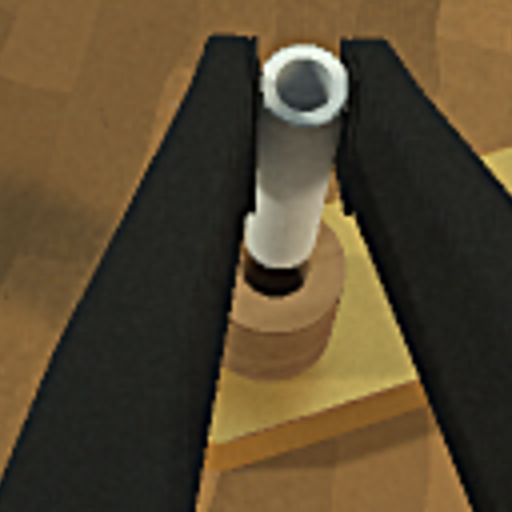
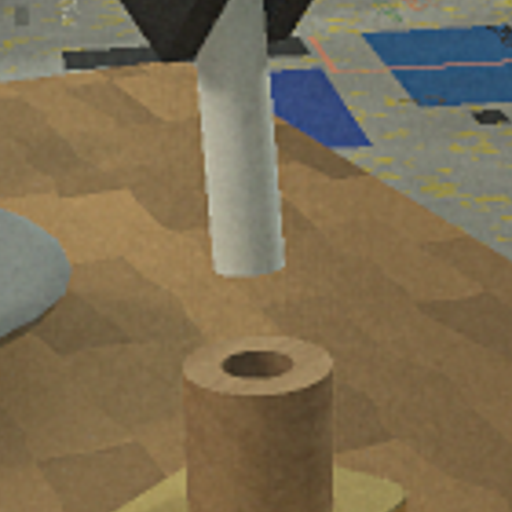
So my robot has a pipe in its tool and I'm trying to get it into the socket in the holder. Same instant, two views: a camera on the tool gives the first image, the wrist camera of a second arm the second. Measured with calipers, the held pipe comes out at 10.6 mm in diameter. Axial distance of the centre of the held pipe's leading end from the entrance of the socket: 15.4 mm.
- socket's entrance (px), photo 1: (275, 265)
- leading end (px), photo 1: (280, 235)
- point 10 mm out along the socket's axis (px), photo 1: (278, 240)
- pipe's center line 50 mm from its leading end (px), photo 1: (302, 98)
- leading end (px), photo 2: (249, 266)
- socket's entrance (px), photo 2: (257, 364)
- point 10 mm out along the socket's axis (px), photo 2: (255, 303)
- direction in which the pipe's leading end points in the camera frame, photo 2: [0.10, 0.98, 0.17]
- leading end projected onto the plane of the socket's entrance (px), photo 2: (251, 361)
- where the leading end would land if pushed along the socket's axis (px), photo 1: (274, 274)

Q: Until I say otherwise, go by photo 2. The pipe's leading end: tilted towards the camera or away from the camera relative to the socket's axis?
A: towards

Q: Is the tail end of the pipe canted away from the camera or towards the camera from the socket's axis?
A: away

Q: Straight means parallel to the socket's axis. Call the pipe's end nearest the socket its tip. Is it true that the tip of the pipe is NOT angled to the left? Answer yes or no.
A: yes

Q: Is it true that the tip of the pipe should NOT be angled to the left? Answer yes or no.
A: no

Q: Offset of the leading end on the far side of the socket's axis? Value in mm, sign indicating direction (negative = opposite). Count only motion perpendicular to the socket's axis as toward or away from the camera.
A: 1.2

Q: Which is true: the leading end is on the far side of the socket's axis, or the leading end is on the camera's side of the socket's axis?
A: far side

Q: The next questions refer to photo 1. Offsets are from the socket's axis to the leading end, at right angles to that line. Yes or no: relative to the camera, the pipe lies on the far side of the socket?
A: No

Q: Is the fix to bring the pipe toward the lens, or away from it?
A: Away from the lens, 1.5 mm.
